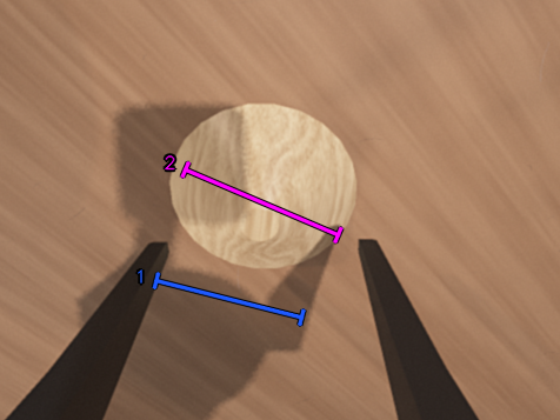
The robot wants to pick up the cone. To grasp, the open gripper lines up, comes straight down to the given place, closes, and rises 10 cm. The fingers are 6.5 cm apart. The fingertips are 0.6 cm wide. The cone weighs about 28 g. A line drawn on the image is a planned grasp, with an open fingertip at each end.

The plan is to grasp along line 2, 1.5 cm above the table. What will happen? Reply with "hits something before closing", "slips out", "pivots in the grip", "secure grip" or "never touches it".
slips out
